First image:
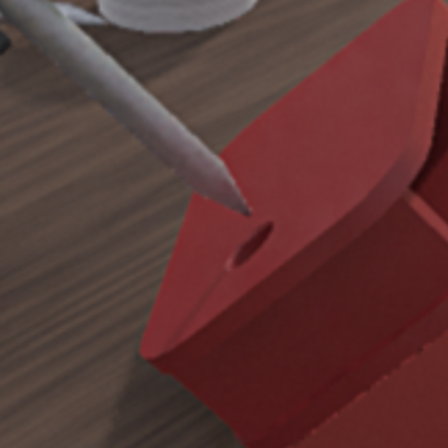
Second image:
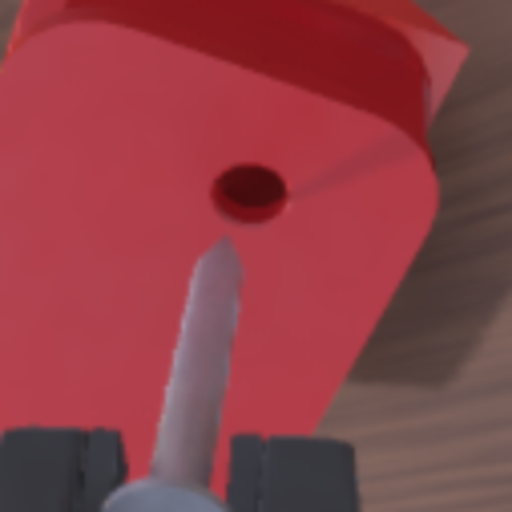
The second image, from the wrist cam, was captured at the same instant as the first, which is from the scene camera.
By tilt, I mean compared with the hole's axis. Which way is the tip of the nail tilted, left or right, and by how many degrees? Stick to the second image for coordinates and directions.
Right, 2 degrees
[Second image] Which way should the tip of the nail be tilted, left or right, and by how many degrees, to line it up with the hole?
Left, 2 degrees
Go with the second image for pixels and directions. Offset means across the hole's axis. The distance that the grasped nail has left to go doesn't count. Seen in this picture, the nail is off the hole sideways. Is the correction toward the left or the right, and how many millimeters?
Toward the right, 1.7 mm
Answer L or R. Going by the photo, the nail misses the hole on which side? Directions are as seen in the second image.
L
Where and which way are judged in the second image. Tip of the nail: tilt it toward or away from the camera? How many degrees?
Toward, 9°
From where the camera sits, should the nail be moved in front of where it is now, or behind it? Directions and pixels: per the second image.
in front
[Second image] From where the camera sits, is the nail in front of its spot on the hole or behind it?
behind
